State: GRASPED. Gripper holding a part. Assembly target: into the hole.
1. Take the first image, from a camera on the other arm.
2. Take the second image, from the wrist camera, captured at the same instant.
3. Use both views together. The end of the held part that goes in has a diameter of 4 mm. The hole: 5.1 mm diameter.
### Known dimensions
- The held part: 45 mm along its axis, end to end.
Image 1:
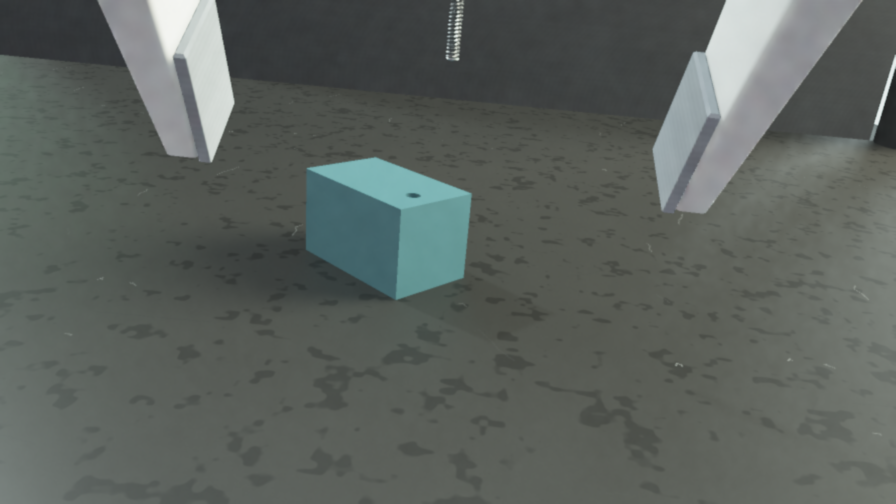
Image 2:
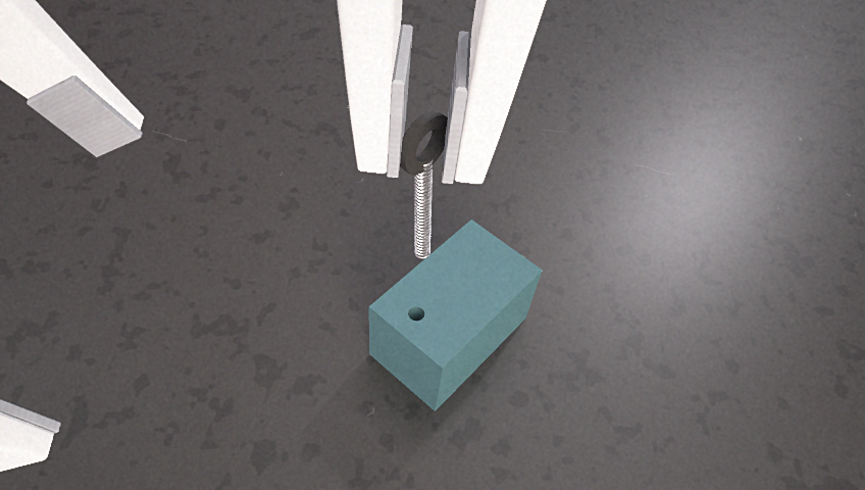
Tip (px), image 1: [452, 59]
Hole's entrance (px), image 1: [413, 195]
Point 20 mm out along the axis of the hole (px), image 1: [417, 133]
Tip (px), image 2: [422, 253]
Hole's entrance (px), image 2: [416, 313]
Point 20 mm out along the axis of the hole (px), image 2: [420, 276]
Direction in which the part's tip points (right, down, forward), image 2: [-0.01, 0.60, 0.80]
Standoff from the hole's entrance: 42.9 mm
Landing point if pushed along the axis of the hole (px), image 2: [413, 339]
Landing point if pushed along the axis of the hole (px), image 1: [440, 198]
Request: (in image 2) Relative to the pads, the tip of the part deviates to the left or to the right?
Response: Right
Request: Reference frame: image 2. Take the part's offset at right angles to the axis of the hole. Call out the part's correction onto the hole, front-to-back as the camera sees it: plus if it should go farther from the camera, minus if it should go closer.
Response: +9.0 mm
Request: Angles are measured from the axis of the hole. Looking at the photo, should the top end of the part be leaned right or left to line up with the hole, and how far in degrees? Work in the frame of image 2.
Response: Right, 2.8°
